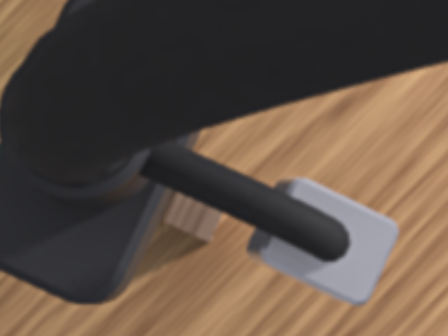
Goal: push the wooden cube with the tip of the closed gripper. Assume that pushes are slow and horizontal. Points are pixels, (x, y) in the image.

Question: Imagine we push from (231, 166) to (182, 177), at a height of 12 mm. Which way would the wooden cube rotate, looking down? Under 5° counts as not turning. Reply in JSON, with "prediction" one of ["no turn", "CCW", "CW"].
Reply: {"prediction": "CCW"}
